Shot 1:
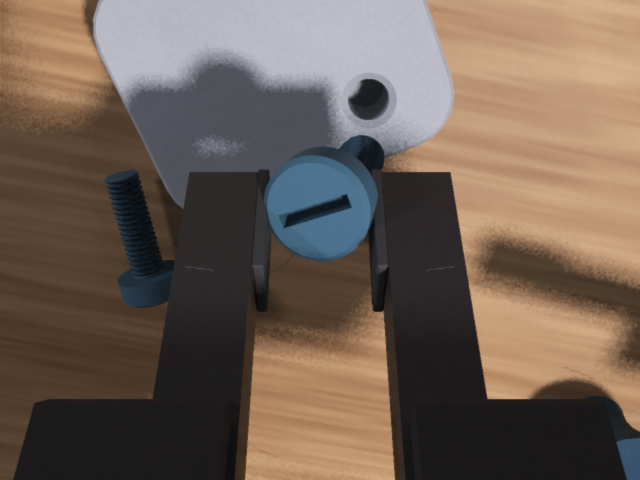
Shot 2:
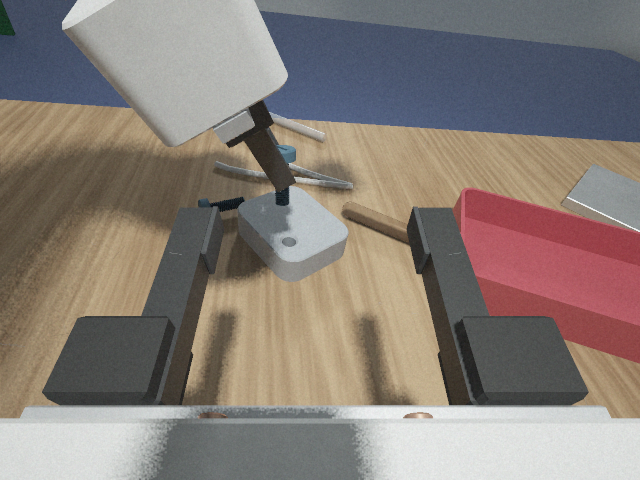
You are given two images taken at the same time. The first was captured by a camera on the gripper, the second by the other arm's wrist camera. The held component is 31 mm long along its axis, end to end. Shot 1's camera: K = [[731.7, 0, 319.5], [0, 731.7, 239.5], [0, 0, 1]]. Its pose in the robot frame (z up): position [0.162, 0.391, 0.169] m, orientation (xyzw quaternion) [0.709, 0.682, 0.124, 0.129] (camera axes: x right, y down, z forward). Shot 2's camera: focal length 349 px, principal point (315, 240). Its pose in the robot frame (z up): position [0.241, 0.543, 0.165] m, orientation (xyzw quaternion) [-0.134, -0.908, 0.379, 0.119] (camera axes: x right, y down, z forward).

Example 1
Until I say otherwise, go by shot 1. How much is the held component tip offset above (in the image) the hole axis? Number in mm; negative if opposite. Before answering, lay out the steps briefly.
Tip at (363, 156), hole at (369, 100)
Gap along the axis ≈ 26.7 mm
Pushed straight in, it lands at (356, 124)
Its miss has a component of 24.0 px down in the image
Scale that way ≈ 4.84 px/mm
Offset = 24.0 / 4.84 = 5.0 mm
=> -5.0

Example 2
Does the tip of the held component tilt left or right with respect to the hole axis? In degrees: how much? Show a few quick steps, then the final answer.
Tip at (363, 156)
30 mm back along its center line: (315, 210)
If it were straight, that would be at (375, 211)
The difference has a component of 59.5 px left
At about 7.39 px/mm, that's 59.5 / 7.39 = 8.1 mm
Its tail end leans asin(8.1 / 30) = 16° that way, so its tip points right
=> 16° right
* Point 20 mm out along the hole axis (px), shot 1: (376, 120)
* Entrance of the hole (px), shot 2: (289, 240)
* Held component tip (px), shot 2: (282, 203)
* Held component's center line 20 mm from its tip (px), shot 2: (281, 168)
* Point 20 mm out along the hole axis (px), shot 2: (291, 214)
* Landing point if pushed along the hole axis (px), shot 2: (280, 238)

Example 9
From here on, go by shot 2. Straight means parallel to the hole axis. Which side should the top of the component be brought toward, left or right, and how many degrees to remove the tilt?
Right, 5°

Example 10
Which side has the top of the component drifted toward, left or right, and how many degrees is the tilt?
Left, 5°
